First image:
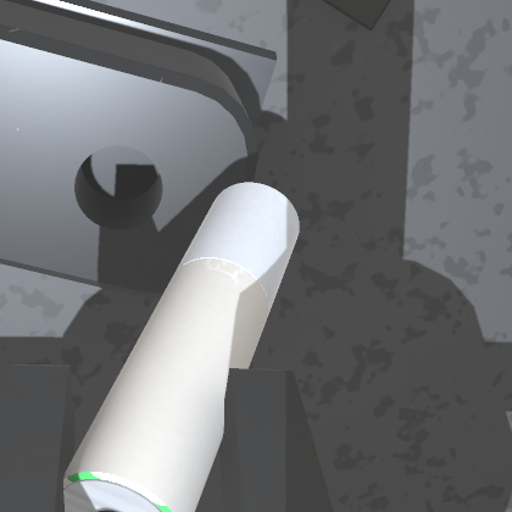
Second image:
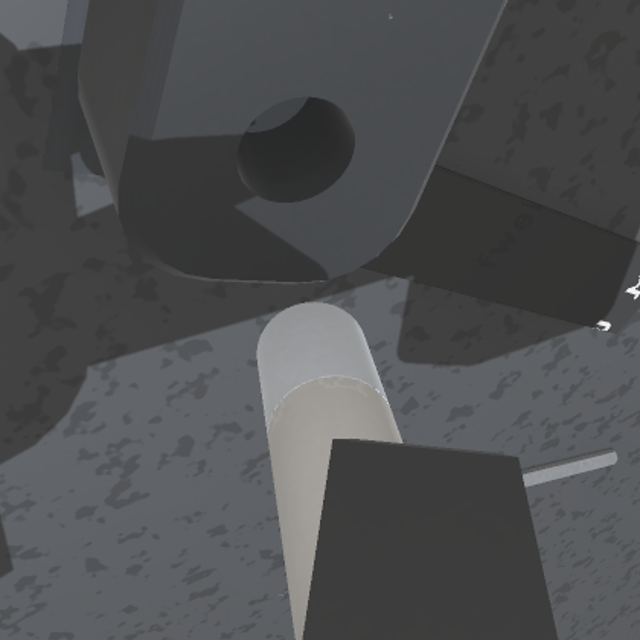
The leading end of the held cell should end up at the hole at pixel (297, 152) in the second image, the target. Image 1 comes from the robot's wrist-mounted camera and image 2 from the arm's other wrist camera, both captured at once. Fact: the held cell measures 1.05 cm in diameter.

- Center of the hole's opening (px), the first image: (118, 188)
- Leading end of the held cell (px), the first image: (255, 220)
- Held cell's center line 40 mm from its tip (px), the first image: (134, 483)
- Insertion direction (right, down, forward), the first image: [0.00, -0.42, 0.91]
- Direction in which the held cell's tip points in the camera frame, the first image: [0.34, -0.58, 0.74]
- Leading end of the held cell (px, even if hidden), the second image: (311, 351)
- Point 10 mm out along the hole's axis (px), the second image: (333, 220)
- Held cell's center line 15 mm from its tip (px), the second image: (330, 429)
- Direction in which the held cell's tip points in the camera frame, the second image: [-0.18, -0.47, 0.86]
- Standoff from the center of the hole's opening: 9 mm
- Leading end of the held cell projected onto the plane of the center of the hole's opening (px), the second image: (282, 287)
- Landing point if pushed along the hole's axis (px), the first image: (246, 194)

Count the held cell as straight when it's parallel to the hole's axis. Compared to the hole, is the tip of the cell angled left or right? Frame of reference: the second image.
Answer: Right.

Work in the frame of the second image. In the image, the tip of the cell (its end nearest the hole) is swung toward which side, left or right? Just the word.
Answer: right

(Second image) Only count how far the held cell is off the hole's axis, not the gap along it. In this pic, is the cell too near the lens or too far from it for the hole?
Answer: Too far

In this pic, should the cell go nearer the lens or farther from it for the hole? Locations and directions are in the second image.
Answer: Nearer

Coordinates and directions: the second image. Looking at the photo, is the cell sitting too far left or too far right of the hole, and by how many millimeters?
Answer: Too far left, 7 mm

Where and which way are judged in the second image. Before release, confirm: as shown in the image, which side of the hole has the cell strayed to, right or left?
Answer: Left

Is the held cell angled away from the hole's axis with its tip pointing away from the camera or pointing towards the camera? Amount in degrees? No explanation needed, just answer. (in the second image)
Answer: Away, 23.4°

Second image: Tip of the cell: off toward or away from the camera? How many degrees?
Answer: Away, 23.4°

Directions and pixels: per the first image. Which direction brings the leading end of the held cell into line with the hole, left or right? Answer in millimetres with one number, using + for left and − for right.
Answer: 16
